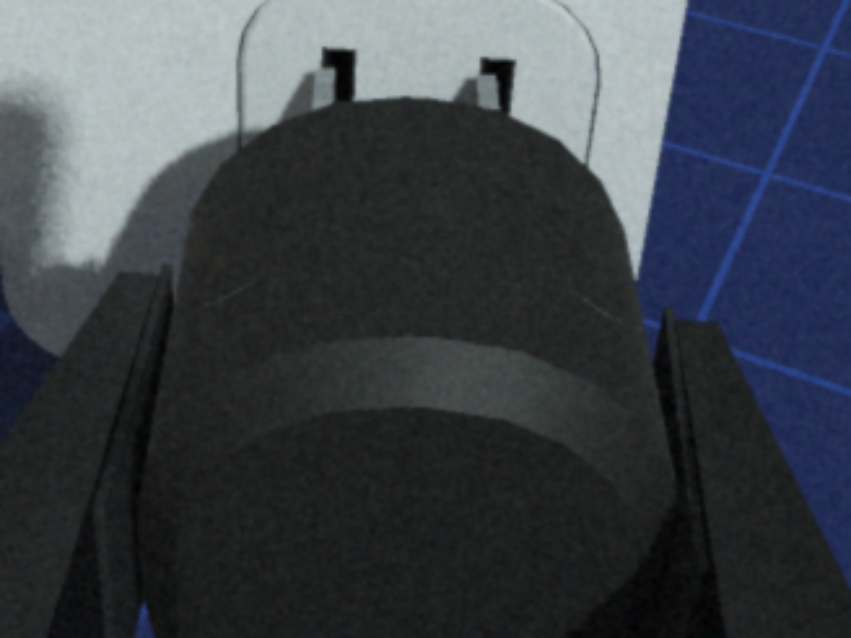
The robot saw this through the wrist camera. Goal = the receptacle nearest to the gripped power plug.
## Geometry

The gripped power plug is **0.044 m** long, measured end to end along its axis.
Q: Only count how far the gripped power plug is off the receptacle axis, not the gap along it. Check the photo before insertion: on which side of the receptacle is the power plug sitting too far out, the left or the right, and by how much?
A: The left, 0.9 mm
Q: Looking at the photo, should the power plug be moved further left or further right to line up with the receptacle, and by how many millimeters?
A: Further right, 0.9 mm
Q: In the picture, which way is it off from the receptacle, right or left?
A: left
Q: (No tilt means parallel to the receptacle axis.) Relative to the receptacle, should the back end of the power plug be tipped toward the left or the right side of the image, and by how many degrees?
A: Toward the left side, 2 degrees
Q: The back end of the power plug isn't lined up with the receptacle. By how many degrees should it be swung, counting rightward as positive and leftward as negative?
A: -2°
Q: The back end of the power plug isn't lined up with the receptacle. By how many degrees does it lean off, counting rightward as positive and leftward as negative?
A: +2°
